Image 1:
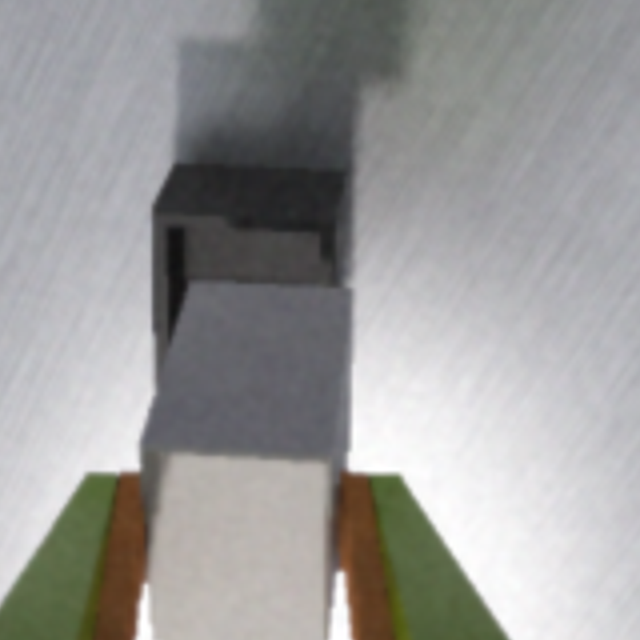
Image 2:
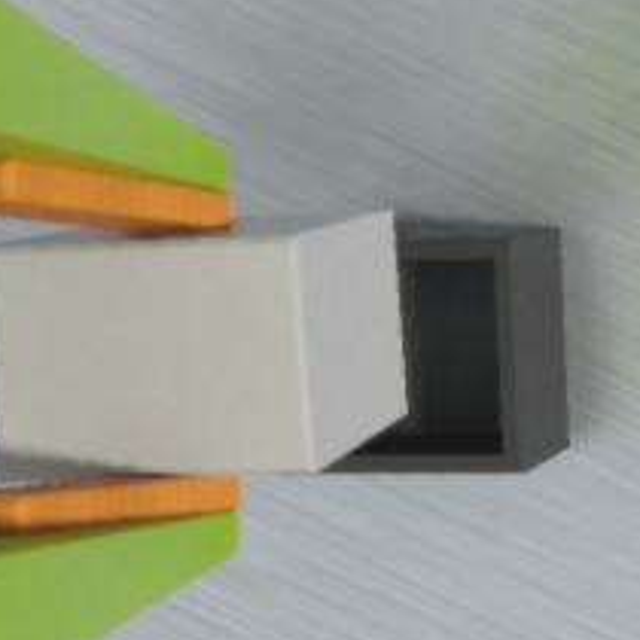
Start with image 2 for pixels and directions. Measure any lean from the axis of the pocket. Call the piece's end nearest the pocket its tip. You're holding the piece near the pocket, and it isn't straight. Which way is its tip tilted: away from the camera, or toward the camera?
away
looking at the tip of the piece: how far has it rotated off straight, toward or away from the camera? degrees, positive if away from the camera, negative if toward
+5°
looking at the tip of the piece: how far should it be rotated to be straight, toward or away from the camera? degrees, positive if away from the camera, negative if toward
-5°
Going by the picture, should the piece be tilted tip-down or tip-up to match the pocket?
tip-down
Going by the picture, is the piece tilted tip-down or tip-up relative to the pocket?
tip-up
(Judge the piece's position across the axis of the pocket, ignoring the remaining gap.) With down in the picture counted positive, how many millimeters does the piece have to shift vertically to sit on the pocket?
5.4 mm
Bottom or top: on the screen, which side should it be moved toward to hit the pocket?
bottom
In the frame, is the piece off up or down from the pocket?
up
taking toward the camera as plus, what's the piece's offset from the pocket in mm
-1.0 mm
